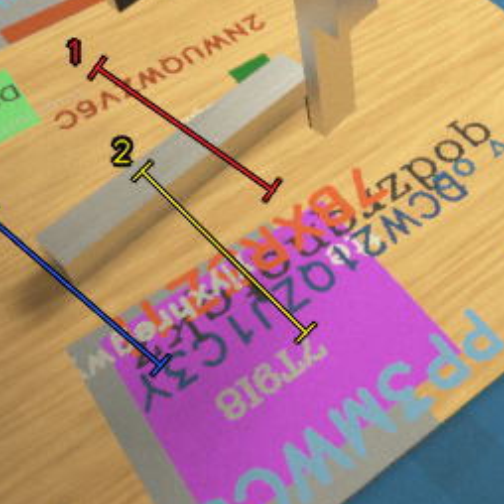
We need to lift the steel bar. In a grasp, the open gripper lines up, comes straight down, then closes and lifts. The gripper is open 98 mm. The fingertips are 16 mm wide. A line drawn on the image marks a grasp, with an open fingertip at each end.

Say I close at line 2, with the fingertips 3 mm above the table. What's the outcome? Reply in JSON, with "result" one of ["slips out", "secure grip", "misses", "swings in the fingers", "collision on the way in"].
{"result": "secure grip"}
